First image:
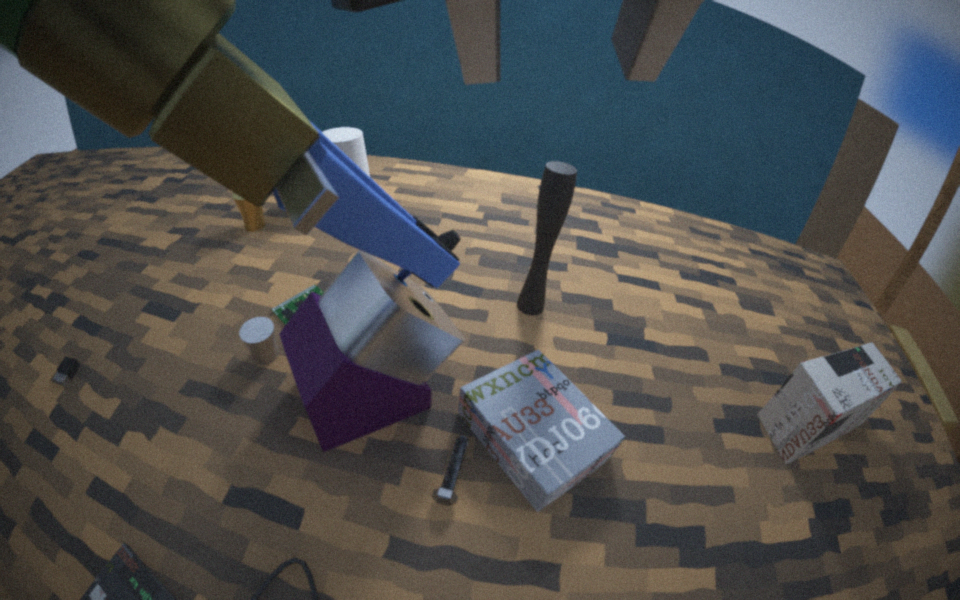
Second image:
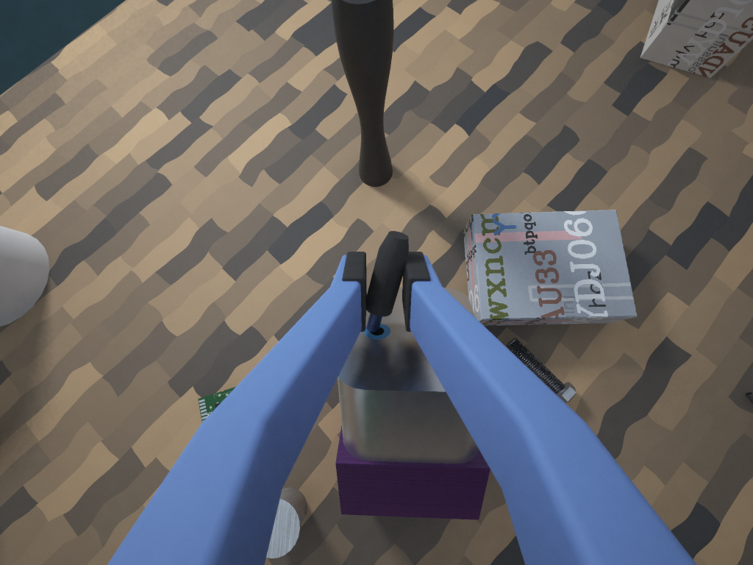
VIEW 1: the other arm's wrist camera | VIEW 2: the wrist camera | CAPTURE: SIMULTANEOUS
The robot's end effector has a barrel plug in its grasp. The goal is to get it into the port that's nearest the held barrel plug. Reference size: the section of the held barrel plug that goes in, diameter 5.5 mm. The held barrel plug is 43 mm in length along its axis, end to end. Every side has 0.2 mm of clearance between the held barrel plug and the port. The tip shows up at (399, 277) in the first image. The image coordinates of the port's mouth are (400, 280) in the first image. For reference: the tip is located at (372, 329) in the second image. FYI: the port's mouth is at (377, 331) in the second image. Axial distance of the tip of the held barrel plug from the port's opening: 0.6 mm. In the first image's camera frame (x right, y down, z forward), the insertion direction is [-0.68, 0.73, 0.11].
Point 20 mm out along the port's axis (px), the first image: (422, 255)
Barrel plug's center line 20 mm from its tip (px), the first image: (425, 258)
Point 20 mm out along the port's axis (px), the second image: (376, 290)
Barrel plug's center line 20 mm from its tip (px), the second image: (383, 289)
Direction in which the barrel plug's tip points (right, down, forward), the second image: [-0.23, 0.86, 0.46]
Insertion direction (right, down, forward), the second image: [0.01, 0.88, 0.48]
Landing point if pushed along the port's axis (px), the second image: (372, 331)
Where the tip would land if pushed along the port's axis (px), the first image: (399, 278)
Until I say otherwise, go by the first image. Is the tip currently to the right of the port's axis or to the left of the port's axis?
Left
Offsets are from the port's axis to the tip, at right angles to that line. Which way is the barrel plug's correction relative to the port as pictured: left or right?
Right
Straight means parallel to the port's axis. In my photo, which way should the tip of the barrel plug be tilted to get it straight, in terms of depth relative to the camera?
Toward the camera
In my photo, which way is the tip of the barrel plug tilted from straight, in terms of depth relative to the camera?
Away from the camera
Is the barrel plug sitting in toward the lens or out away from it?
out
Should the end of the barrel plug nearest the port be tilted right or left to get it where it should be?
right
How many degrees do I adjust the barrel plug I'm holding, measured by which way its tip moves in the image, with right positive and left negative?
10.5°
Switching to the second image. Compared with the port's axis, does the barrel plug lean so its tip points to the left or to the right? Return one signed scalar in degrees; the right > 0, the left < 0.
-14.1
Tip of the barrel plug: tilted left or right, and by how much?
Left by 14.1°
